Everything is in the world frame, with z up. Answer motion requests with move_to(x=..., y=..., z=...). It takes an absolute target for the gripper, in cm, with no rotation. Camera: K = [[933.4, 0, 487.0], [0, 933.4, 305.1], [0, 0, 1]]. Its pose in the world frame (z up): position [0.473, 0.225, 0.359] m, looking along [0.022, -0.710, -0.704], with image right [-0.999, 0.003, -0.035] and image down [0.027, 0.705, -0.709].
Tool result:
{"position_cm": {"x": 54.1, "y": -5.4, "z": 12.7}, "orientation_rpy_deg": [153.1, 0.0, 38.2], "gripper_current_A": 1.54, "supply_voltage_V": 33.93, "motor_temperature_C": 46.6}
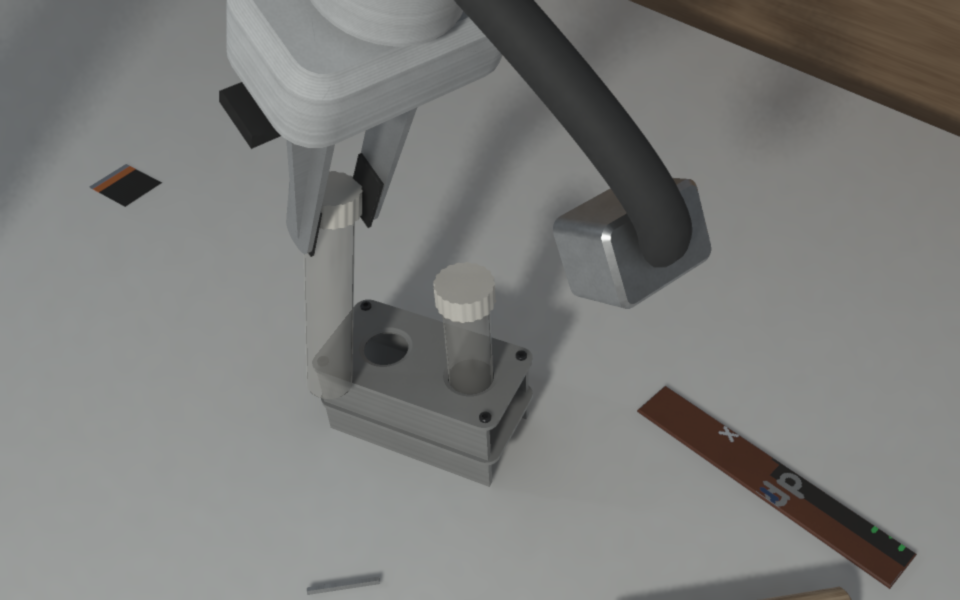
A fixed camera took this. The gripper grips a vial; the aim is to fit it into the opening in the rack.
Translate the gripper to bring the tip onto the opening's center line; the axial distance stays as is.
move_to(x=51.8, y=-7.7, z=12.7)
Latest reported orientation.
[153.1, 0.0, 38.2]
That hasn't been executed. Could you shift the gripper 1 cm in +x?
move_to(x=55.1, y=-5.4, z=12.7)
